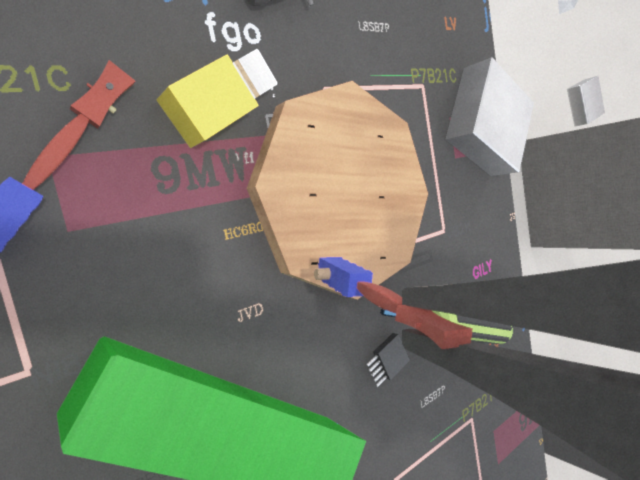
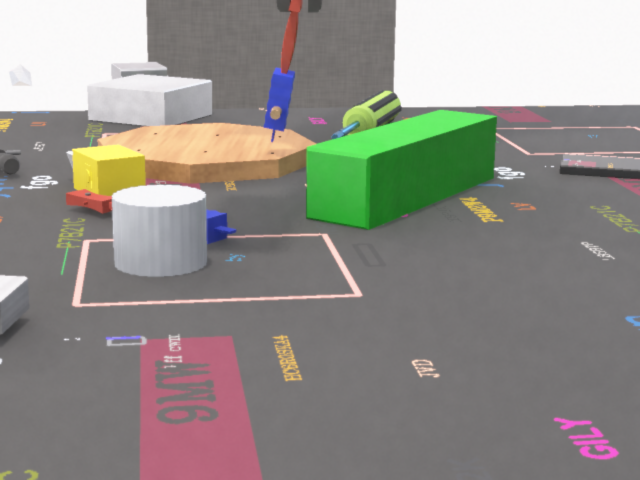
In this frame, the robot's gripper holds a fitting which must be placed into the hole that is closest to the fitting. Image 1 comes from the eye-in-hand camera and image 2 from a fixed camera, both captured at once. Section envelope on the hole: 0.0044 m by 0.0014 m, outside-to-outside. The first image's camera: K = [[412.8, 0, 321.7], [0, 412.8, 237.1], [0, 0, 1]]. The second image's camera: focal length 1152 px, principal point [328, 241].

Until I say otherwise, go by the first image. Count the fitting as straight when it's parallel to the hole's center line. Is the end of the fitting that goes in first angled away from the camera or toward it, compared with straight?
away
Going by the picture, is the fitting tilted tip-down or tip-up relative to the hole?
tip-up
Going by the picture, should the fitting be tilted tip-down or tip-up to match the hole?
tip-down
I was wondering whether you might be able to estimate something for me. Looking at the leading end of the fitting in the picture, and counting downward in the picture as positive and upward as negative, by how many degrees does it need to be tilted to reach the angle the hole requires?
+11°
